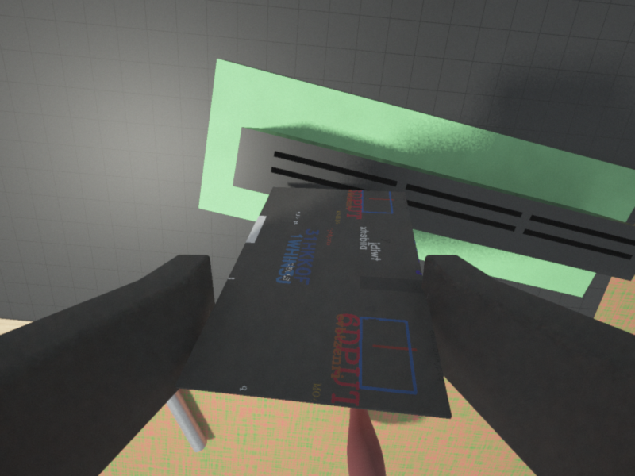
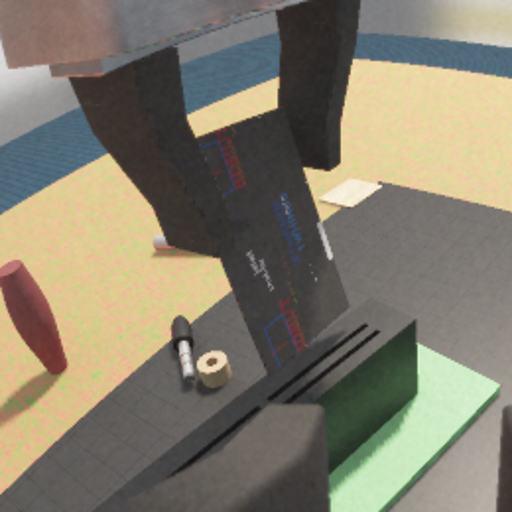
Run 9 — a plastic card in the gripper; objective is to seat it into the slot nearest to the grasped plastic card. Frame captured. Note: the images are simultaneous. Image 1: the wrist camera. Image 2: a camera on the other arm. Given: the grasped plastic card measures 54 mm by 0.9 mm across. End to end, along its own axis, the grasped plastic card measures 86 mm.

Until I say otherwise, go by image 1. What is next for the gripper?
Tilt the plastic card's back end 6 degrees right and 18 degrees up in the image, pivoting on its tip. Twist it 14 degrees clockwise, as seen from its back end. Move the plastic card 1.7 mm left. Then slide it straight in.
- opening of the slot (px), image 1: (332, 184)
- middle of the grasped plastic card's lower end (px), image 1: (337, 190)
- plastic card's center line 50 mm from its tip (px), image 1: (325, 274)
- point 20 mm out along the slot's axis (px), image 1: (334, 192)
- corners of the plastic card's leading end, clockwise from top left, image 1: (276, 186), (401, 191), (401, 193), (276, 188)
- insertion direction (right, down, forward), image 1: [0.01, -0.32, 0.95]
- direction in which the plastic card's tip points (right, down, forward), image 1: [0.12, -0.60, 0.79]
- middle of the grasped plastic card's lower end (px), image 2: (312, 339)
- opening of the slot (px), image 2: (320, 360)
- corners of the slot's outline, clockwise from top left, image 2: (266, 398), (364, 323), (369, 325), (270, 401)
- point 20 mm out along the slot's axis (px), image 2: (312, 320)
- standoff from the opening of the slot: 11.8 mm
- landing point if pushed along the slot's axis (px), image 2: (316, 362)
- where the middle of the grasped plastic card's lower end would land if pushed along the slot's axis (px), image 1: (336, 185)
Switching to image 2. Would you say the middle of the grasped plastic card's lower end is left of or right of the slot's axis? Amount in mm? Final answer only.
left, 1.4 mm
